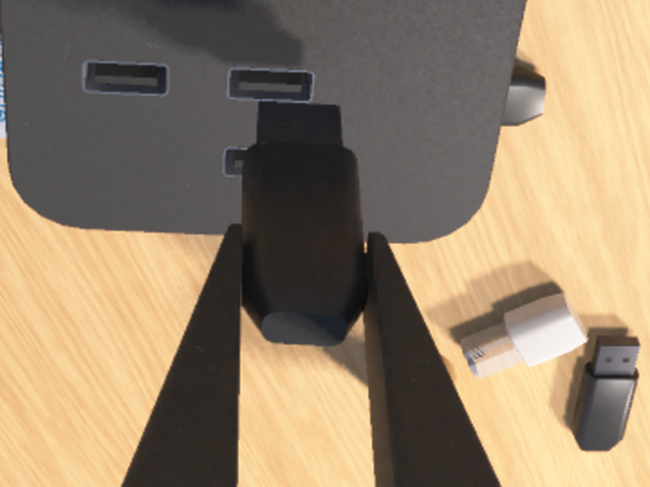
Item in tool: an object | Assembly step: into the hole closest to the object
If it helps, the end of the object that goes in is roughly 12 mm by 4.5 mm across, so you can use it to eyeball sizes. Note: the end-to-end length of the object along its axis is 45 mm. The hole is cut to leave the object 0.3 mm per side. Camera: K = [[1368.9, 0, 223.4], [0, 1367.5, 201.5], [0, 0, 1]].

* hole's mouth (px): (270, 85)
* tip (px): (298, 114)
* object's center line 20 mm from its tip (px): (300, 200)
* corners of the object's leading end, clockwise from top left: (258, 99), (340, 104), (337, 129), (256, 124)
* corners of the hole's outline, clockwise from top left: (230, 68), (313, 72), (310, 101), (228, 97)
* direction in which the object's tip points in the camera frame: [0.02, -0.64, 0.77]
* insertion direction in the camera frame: [0.02, -0.60, 0.80]
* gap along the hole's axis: 10.6 mm
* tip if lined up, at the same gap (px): (271, 123)
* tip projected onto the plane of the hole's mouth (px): (296, 76)

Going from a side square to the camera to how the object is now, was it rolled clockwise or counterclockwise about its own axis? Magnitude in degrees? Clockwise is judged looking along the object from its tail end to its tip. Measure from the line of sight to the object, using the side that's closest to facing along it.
7 deg clockwise

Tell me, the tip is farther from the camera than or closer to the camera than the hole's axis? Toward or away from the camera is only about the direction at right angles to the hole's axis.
closer

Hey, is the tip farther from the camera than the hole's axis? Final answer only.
no

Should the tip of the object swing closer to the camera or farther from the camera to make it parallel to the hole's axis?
farther

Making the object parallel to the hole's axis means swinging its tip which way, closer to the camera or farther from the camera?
farther
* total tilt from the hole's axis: 3 deg
